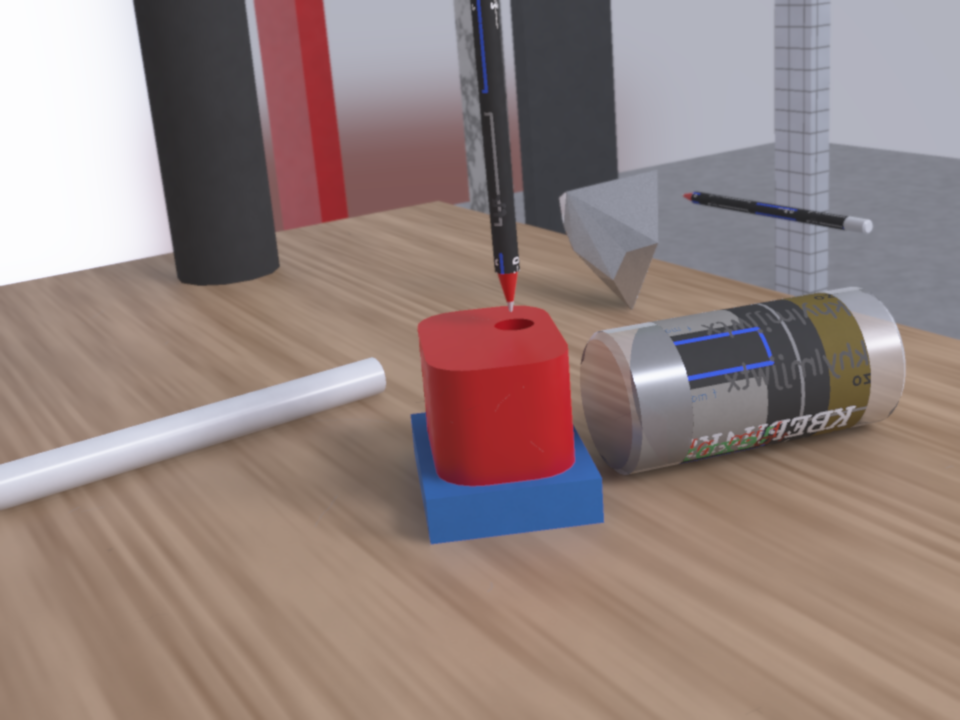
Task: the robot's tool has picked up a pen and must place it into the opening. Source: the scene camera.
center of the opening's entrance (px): (514, 324)
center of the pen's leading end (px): (510, 311)
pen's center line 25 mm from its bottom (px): (503, 224)
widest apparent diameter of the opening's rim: 40 px
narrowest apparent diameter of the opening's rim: 12 px
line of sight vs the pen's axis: 72°
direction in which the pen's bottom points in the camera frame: [0.09, 0.94, 0.34]
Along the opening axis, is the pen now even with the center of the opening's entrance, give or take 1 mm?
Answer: no
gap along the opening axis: 4.0 mm
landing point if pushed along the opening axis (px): (511, 324)
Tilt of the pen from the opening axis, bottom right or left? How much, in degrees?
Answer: right, 1°
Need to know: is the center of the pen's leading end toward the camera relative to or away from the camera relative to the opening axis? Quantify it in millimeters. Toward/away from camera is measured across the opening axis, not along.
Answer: toward, 0.3 mm
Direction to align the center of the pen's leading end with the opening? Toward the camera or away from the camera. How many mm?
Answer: away, 0.3 mm
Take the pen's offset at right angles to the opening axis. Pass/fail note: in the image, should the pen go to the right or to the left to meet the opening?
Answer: To the right
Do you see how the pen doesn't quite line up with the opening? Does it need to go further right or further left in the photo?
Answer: It needs to go further right.
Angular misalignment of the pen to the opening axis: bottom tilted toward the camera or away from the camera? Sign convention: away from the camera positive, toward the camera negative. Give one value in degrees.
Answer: 1
